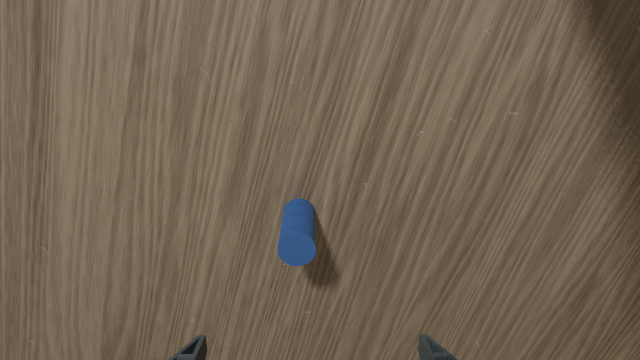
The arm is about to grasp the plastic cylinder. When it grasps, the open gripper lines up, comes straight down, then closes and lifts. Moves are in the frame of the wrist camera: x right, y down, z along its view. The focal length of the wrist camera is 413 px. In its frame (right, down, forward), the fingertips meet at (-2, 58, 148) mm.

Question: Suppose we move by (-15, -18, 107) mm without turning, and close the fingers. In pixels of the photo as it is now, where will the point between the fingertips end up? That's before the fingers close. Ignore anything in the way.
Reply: (291, 245)

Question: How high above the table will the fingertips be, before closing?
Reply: 43 mm

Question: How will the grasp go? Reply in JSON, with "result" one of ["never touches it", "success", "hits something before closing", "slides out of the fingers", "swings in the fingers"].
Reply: {"result": "success"}
